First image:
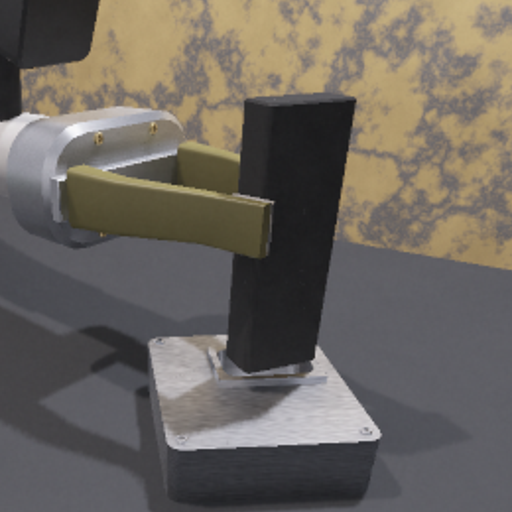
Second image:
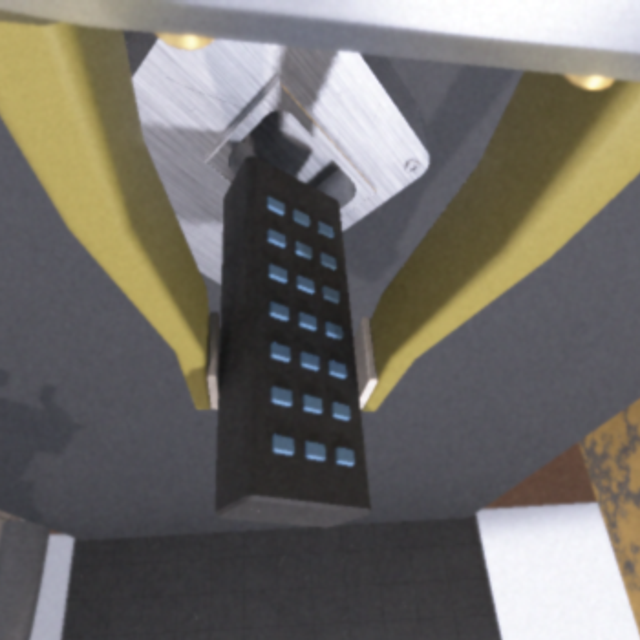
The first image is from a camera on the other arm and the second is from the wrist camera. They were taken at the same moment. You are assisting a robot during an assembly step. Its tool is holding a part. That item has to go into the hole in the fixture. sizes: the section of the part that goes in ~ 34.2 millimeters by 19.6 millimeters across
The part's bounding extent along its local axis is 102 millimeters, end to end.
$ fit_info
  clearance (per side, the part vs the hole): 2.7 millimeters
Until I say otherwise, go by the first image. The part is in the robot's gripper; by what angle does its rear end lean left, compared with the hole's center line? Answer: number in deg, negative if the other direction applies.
0

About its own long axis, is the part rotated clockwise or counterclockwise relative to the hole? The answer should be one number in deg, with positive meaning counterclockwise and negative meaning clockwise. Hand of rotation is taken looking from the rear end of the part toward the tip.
+16

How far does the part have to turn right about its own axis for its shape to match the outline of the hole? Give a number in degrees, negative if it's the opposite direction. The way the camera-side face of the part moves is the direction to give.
-16

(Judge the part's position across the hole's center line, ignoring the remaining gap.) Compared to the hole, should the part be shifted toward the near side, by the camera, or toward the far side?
Toward the far side, 6 mm.

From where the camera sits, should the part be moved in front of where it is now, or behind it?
behind

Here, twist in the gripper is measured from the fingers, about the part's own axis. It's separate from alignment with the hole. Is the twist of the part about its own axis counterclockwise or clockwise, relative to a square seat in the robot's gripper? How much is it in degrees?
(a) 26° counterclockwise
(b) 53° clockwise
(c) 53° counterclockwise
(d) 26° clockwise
d

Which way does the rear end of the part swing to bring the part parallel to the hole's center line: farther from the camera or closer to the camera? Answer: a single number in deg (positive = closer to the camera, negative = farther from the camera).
-1
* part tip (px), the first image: (269, 357)
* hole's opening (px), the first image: (264, 360)
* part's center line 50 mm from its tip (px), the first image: (282, 245)
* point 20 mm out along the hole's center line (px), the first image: (268, 319)
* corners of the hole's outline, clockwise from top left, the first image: (214, 349), (299, 345), (317, 372), (225, 376)
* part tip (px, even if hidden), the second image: (282, 201)
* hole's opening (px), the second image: (294, 178)
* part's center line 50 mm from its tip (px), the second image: (287, 331)
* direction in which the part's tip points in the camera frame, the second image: [-0.04, -0.93, 0.38]
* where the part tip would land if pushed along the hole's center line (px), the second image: (281, 190)
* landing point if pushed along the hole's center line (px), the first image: (268, 367)

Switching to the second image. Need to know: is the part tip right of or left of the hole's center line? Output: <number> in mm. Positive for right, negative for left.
-4

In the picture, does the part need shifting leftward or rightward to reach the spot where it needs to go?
It needs shifting rightward.
